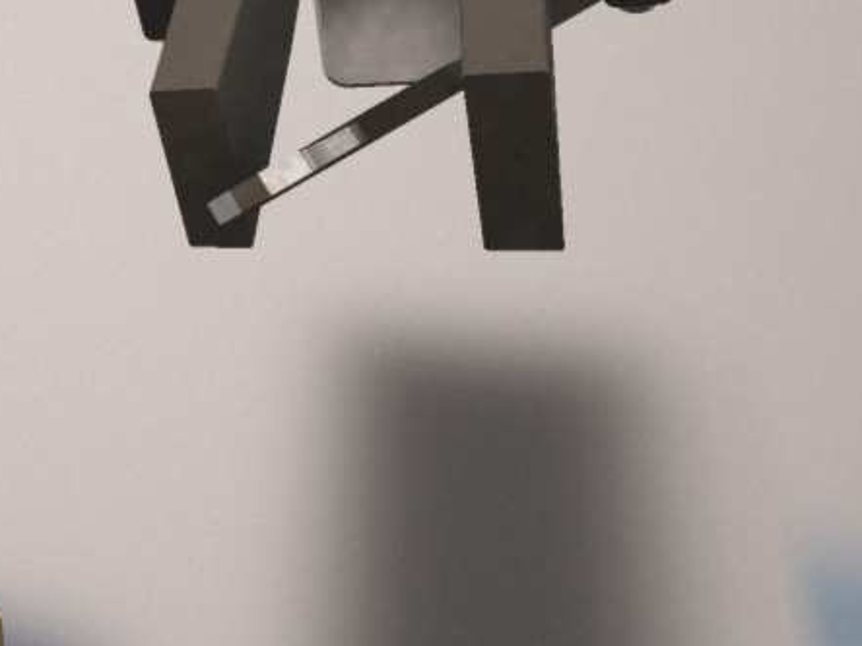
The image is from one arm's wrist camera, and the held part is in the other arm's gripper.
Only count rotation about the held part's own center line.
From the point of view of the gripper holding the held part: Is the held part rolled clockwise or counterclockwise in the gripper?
Clockwise
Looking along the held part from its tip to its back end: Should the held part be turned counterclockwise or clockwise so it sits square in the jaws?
Clockwise
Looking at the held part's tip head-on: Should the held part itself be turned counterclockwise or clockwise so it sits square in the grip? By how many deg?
Clockwise, 29 degrees
